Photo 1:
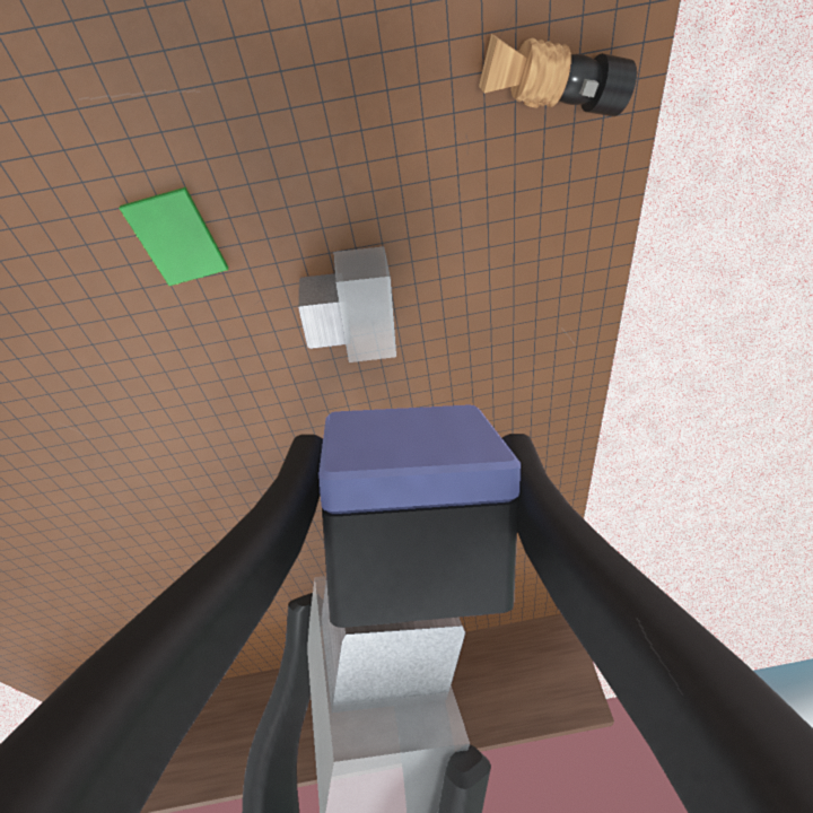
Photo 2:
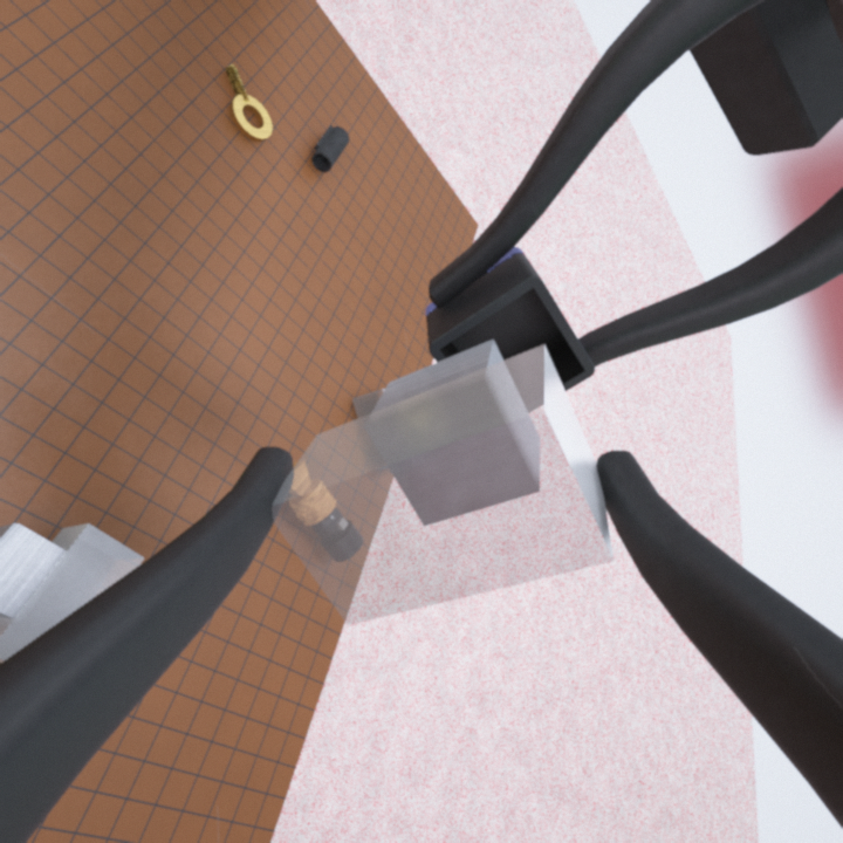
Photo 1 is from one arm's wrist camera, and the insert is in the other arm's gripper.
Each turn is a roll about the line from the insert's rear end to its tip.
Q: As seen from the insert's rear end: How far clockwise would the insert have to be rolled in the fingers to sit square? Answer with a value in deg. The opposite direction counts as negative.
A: +27.0
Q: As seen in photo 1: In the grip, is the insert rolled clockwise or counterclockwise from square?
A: clockwise
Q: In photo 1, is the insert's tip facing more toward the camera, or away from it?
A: toward
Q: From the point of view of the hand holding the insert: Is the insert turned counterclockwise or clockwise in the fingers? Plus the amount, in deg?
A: counterclockwise, 27.0°
